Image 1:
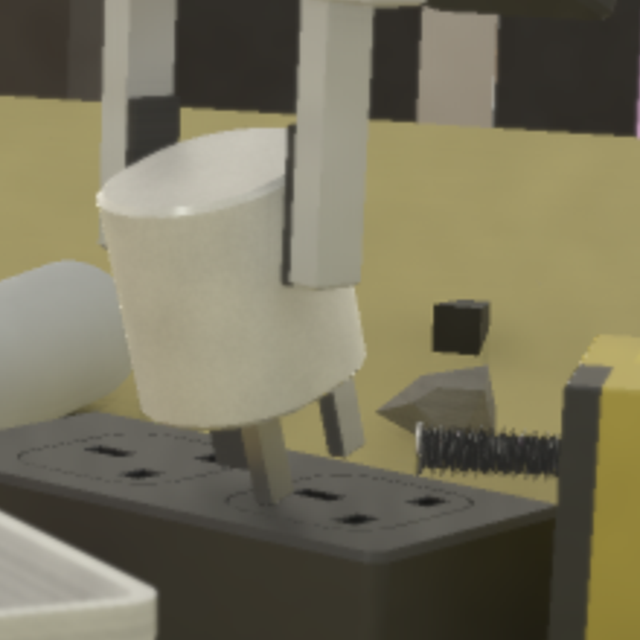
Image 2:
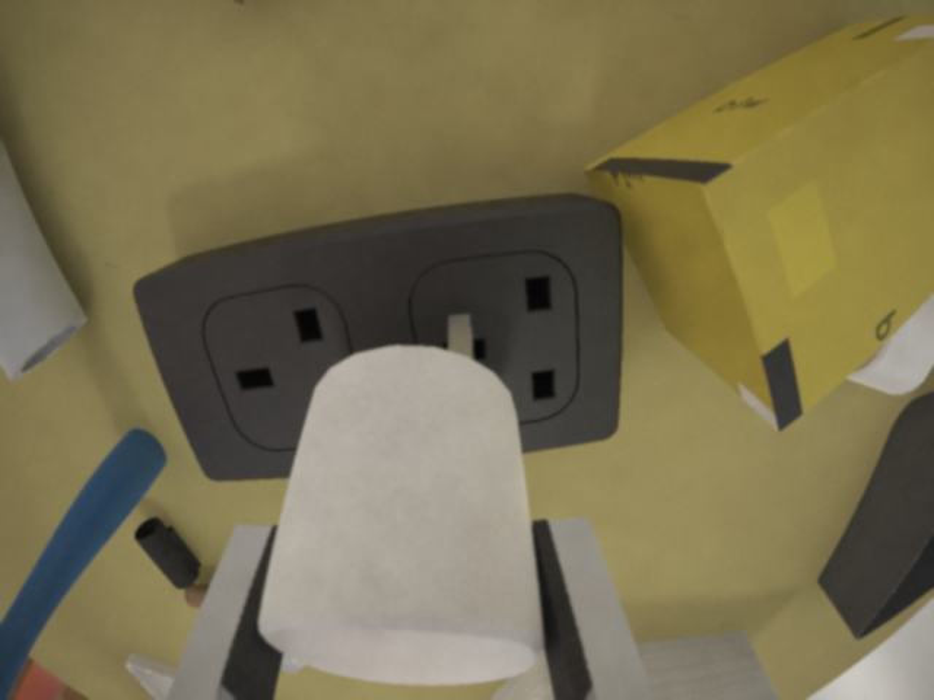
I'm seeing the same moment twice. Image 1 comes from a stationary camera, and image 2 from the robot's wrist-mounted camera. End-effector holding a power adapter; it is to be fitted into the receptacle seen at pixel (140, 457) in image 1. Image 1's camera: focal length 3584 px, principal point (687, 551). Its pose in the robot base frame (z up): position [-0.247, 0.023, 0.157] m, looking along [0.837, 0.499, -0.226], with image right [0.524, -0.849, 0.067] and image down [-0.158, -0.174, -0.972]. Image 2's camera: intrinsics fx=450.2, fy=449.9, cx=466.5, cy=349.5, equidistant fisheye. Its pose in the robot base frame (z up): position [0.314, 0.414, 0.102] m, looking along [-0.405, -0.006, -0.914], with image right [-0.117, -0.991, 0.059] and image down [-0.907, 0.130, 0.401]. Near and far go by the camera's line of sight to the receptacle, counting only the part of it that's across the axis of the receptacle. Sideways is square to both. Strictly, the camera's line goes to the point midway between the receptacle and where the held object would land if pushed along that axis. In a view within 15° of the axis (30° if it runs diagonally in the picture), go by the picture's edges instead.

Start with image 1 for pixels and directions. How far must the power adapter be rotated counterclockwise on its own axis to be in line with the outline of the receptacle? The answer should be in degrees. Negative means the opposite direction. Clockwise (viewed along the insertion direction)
1
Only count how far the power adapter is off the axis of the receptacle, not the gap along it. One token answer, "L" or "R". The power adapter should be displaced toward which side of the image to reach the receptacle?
L
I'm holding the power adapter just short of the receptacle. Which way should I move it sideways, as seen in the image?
Left.
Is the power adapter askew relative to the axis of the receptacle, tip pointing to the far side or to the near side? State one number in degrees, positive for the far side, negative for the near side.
10
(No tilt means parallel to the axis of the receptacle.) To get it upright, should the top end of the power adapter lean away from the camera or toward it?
away
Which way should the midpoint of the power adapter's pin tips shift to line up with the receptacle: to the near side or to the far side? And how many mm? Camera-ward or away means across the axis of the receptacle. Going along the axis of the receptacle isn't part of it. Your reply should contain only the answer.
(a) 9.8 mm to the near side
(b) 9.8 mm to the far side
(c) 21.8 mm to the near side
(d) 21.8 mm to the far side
d
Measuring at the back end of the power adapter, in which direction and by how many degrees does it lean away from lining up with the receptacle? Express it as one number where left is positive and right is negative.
+13°
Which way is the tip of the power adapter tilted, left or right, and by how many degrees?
Right, 13 degrees
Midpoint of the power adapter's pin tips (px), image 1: (271, 469)
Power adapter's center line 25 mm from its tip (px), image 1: (247, 344)
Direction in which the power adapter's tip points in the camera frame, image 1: [0.13, 0.90, 0.41]
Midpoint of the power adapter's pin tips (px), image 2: (421, 371)
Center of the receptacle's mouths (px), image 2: (282, 376)
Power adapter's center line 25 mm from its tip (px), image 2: (415, 468)
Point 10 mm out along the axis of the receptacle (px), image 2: (268, 397)
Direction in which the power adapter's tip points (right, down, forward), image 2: [-0.03, -0.64, 0.77]
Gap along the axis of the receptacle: 3.4 mm
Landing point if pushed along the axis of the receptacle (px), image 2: (422, 364)
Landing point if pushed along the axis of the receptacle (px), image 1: (270, 487)
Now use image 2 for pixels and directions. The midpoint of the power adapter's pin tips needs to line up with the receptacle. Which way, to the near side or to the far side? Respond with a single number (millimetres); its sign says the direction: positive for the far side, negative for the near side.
16.2
